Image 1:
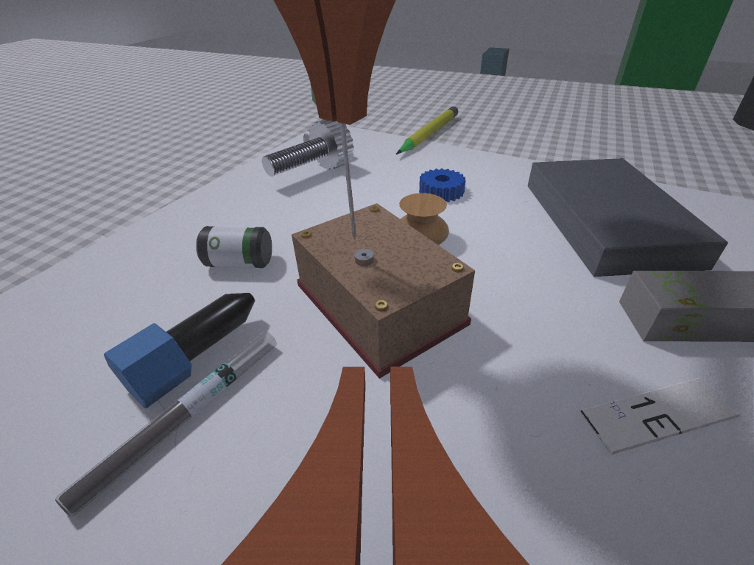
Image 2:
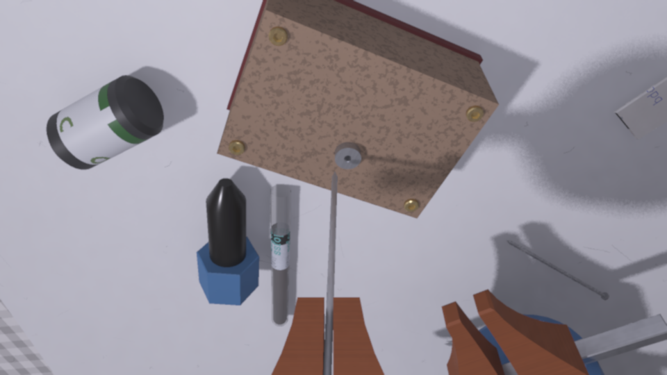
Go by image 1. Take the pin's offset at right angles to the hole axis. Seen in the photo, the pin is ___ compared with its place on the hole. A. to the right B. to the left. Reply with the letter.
B
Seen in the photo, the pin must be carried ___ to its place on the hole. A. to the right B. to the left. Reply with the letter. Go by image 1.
A
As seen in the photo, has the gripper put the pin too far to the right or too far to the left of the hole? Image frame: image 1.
It has put it too far to the left.
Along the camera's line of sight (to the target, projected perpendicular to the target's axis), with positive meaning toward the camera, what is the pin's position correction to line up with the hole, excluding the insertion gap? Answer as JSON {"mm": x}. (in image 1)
{"mm": 2.3}
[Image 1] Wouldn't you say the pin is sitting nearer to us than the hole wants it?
No
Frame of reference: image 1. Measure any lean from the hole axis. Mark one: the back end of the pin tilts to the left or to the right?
left
